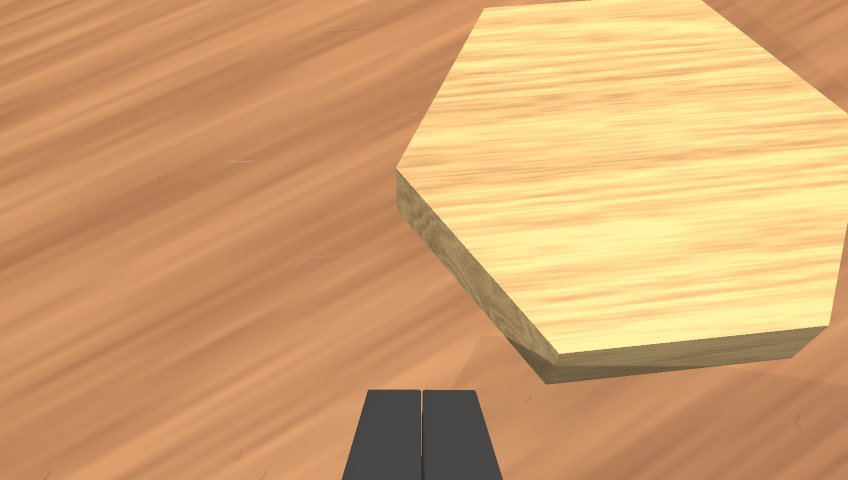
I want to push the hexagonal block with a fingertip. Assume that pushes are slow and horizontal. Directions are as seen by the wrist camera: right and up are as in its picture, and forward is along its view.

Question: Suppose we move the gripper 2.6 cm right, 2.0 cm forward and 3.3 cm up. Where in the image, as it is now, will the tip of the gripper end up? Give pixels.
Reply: [569, 237]

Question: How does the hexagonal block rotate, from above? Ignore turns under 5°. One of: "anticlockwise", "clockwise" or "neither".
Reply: neither
